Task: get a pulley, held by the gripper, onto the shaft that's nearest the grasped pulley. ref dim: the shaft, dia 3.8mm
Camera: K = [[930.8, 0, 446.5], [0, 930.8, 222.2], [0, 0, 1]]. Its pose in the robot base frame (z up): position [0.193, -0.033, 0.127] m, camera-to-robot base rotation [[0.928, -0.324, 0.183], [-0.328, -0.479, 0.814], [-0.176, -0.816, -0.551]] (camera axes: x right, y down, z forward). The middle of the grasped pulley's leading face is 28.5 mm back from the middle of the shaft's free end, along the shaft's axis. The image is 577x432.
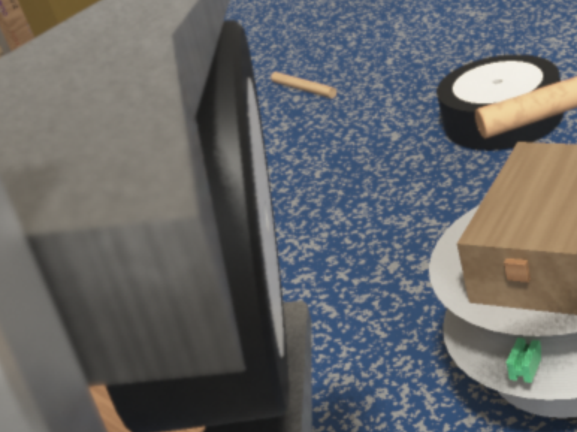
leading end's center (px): [266, 217]
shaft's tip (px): [480, 123]
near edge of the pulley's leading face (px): [256, 221]
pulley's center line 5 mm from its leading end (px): [224, 222]
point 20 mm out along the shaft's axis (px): [327, 174]
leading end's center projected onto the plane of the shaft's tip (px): [483, 145]
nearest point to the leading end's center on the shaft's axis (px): [259, 196]

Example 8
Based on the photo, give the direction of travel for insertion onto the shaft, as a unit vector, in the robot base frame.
[1.00, 0.00, 0.00]

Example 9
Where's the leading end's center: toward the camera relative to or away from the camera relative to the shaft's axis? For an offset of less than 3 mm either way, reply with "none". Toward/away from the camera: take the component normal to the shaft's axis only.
none

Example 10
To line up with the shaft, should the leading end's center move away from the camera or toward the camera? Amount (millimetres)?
toward, 1.9 mm

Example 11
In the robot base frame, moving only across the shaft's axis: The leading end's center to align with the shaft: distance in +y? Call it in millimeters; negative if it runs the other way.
-0.4

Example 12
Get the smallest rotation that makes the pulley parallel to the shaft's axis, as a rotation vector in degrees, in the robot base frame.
[0, -9, 9]

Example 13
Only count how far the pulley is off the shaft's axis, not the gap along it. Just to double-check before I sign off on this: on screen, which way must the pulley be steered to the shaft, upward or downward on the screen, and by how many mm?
Upward, 2.7 mm

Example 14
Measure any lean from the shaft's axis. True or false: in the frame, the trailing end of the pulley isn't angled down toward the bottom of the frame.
True

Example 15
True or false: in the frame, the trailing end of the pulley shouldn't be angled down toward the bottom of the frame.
False

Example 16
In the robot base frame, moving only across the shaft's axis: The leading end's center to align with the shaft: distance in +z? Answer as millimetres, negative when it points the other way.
3.3

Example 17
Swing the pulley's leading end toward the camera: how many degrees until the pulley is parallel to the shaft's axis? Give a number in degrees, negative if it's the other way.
-3

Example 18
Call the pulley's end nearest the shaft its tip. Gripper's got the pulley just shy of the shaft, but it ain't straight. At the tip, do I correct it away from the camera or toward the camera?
Away

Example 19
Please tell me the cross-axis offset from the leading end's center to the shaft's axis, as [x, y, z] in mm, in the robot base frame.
[0.0, -0.4, 3.3]
